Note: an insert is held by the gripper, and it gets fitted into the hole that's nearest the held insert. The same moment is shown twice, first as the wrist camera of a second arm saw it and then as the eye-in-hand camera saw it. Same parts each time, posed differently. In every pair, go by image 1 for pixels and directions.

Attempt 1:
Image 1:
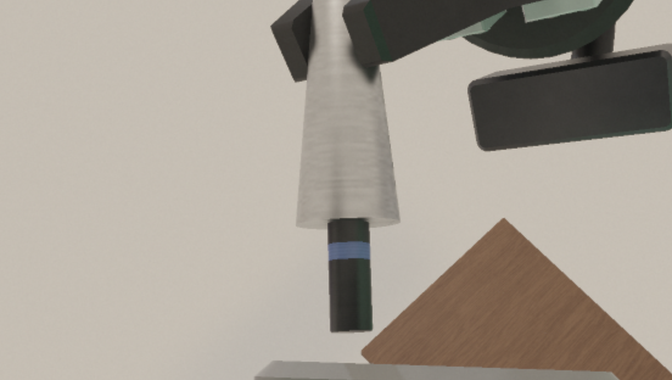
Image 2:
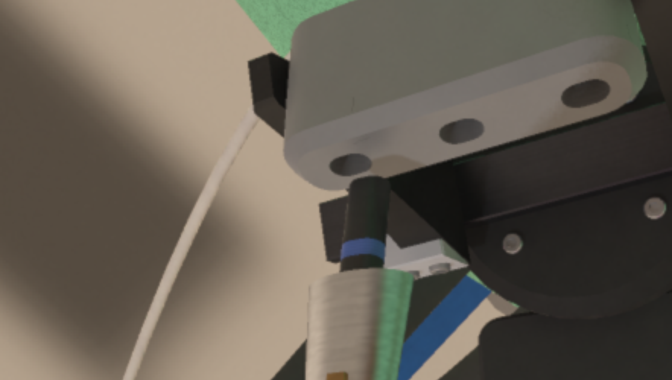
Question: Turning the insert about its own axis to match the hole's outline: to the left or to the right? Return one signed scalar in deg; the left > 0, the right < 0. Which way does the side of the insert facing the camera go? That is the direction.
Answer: 0
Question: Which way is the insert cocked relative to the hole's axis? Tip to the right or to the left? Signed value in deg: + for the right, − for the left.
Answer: 5
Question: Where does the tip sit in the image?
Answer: (351, 331)
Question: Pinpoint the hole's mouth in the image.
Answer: (328, 362)
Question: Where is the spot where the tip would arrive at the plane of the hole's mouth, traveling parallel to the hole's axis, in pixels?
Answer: (349, 363)

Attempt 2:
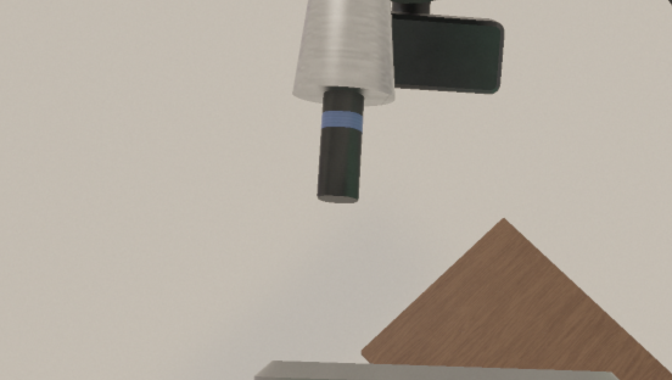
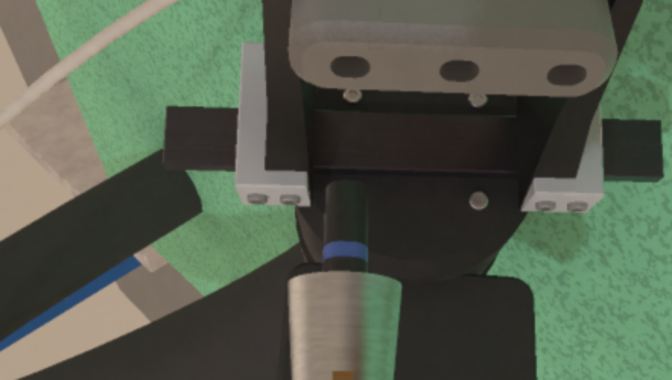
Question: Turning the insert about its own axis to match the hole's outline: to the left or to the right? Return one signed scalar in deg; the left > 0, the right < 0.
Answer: 0
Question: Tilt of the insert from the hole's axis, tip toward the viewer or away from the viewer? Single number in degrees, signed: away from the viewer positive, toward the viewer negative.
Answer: 0
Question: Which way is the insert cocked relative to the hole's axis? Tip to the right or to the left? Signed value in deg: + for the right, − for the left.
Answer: 0
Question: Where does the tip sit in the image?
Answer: (337, 199)
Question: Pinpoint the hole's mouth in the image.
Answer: (328, 362)
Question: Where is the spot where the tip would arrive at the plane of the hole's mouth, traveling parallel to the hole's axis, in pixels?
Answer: (328, 362)
